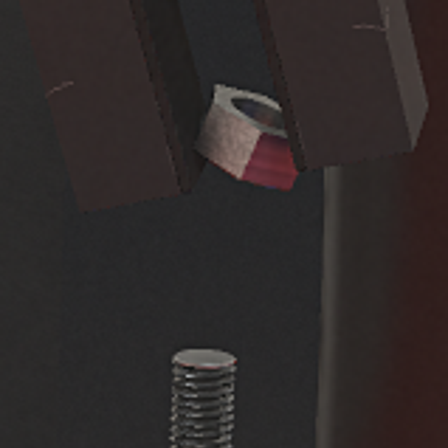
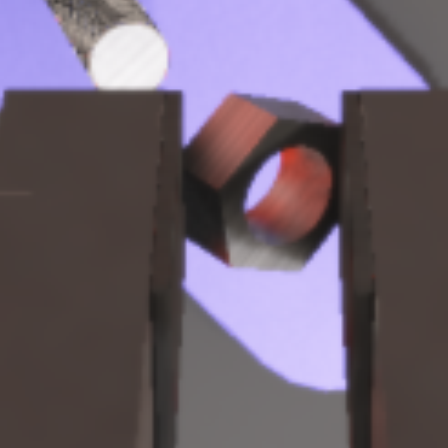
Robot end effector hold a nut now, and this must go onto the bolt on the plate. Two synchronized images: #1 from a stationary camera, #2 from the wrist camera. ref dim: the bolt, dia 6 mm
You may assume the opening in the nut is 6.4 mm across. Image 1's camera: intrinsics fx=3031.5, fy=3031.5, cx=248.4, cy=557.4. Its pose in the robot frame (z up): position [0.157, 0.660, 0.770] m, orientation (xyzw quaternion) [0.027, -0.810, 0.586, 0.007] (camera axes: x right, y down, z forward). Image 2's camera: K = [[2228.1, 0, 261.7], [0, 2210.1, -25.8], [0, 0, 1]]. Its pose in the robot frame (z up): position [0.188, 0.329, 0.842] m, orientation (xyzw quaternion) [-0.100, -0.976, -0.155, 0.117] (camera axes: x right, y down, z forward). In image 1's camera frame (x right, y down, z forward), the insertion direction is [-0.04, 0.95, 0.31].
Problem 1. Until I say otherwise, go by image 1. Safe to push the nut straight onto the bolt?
Not yet. Swing the nut's back end 20° to the left and 8° further from the camera, pivoting on its leading end. Move the nut 2.7 mm to the left and 1.5 mm further from the camera. Then guide it straight on.
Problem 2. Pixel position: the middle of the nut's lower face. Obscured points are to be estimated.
(241, 163)
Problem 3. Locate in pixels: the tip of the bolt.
(204, 356)
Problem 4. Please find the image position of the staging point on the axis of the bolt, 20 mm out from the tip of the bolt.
(213, 145)
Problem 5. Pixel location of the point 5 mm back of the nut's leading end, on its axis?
(263, 114)
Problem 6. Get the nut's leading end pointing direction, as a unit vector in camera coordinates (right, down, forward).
[-0.39, 0.83, 0.40]
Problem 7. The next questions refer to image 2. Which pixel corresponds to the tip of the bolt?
(129, 61)
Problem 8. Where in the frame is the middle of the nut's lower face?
(239, 167)
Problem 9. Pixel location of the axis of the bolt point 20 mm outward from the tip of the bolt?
(197, 164)
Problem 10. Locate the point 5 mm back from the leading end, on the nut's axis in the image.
(287, 196)
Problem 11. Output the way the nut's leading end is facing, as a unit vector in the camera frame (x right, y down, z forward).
[-0.60, -0.28, 0.75]
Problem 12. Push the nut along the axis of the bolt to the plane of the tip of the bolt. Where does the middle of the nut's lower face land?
(171, 71)
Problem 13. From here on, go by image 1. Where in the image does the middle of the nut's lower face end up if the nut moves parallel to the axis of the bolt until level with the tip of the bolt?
(232, 361)
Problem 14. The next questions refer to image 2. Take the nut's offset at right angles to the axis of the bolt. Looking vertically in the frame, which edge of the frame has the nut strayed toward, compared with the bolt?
The bottom edge
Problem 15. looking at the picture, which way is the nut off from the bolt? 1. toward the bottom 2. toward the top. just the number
1
